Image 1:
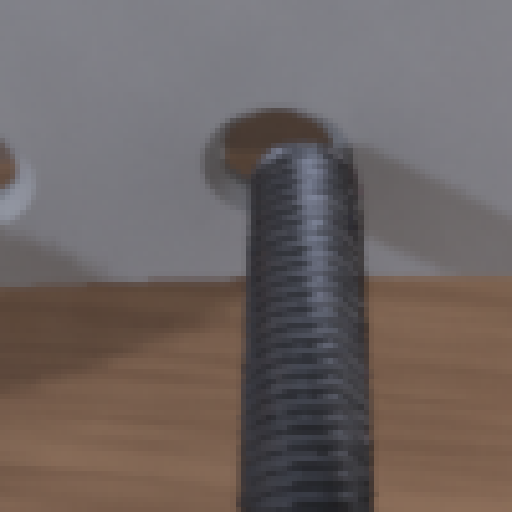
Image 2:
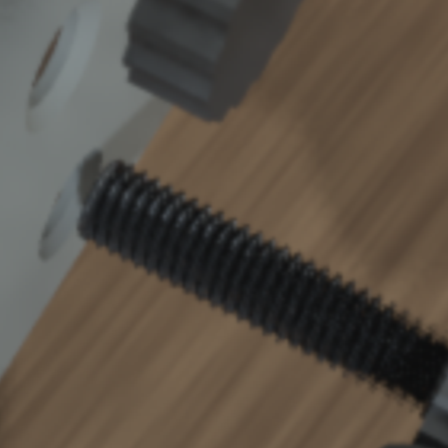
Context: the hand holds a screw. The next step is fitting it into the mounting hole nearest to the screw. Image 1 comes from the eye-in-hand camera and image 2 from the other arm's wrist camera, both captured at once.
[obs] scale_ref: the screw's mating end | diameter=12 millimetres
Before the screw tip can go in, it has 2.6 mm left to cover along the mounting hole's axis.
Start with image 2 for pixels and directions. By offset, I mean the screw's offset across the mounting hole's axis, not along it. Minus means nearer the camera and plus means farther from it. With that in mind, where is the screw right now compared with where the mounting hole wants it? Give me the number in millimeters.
+1.2 mm
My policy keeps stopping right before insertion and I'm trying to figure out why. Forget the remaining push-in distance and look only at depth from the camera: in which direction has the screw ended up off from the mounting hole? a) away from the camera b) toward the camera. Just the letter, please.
a
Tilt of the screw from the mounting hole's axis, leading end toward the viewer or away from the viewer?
Away
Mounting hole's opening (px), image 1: (278, 164)
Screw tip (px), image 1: (304, 180)
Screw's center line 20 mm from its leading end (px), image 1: (305, 320)
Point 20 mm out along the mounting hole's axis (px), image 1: (279, 303)
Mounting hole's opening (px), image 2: (70, 205)
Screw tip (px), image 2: (98, 197)
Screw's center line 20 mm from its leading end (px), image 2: (231, 267)
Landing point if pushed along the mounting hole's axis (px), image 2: (81, 188)
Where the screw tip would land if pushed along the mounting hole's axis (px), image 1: (304, 164)
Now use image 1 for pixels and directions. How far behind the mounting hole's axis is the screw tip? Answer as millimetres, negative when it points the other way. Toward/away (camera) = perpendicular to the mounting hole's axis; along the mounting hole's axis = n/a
0.1
